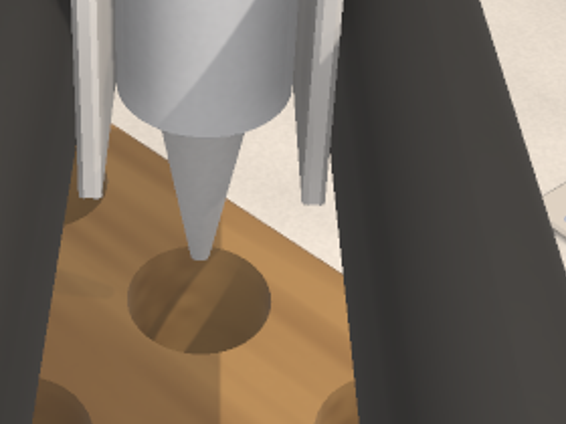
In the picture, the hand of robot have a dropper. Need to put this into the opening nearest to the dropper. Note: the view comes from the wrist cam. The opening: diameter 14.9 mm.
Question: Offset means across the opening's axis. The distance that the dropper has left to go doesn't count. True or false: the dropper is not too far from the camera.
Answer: True
